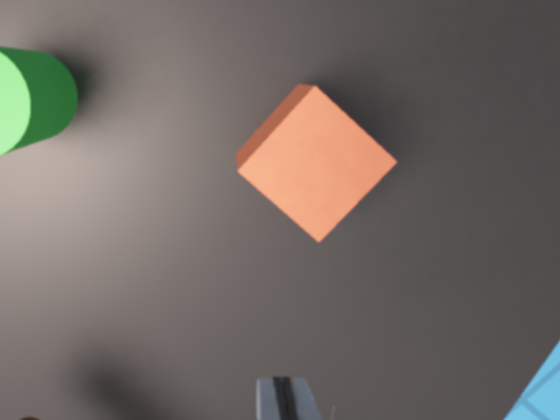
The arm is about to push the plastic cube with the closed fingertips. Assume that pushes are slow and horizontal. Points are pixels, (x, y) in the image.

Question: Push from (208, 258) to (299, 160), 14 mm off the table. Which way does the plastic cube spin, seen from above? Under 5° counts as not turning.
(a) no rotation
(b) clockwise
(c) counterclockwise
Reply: a
